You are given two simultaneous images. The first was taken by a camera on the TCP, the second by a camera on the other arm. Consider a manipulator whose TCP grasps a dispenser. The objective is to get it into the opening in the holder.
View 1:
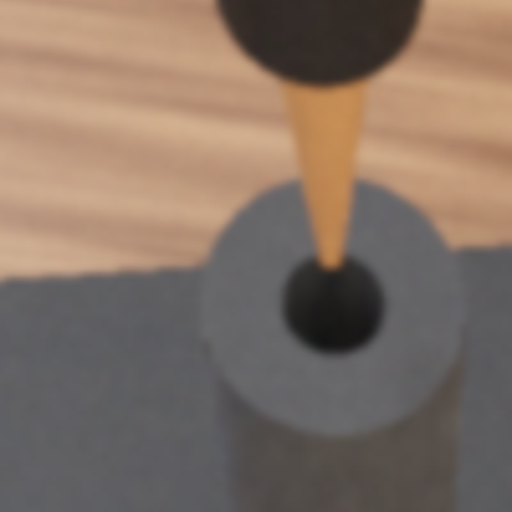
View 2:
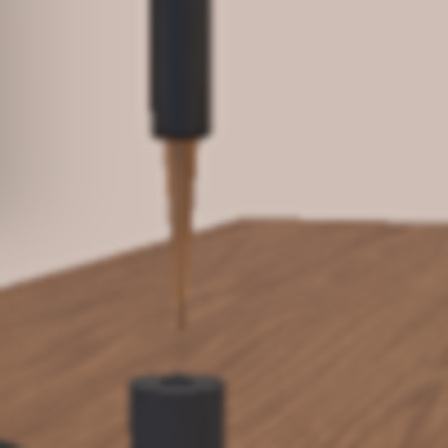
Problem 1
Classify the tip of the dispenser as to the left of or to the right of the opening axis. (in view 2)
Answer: Right

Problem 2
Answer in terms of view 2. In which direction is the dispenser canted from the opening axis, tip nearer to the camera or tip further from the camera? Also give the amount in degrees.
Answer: 0 degrees
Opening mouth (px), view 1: (333, 304)
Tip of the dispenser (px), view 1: (330, 257)
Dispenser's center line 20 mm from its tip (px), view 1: (324, 114)
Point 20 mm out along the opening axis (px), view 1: (327, 172)
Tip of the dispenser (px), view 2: (181, 330)
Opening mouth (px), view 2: (177, 381)
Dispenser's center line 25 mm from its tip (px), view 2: (180, 190)
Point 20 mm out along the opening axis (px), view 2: (177, 270)
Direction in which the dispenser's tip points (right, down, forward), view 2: [0.01, 1.00, 0.08]
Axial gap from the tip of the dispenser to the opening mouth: 9.3 mm
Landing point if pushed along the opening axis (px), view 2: (181, 382)
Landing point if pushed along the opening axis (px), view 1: (333, 314)
